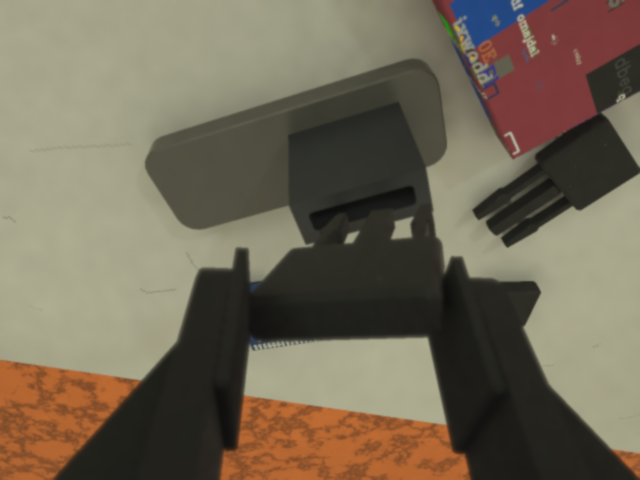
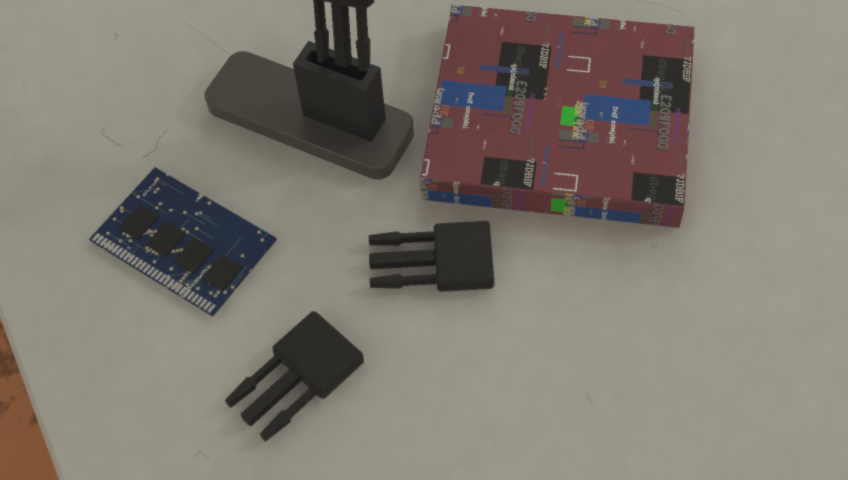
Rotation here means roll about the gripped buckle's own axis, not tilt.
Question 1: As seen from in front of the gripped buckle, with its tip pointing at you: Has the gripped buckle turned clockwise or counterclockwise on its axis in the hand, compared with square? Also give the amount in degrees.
14° clockwise
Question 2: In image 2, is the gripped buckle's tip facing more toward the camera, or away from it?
away
